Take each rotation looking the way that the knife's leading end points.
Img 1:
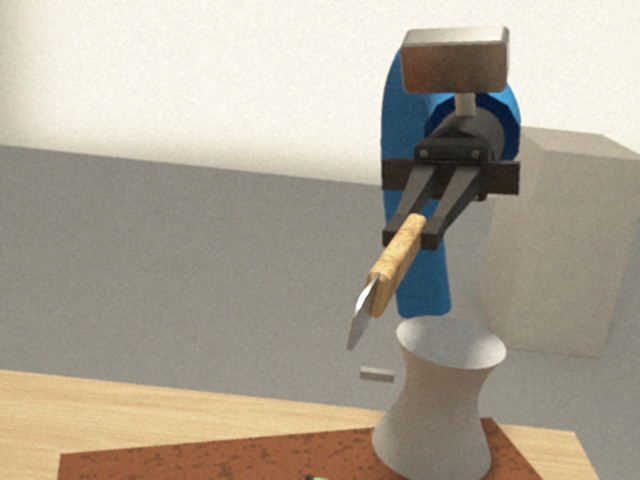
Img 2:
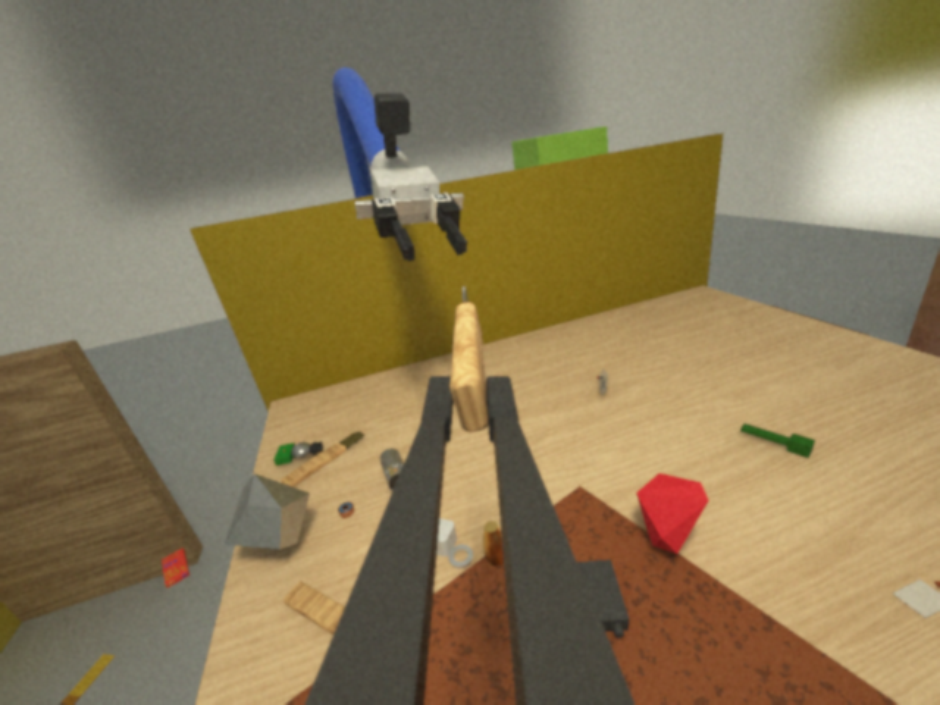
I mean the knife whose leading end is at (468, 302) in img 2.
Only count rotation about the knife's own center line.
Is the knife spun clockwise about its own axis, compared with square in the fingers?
no
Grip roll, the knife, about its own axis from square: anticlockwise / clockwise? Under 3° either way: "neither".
anticlockwise
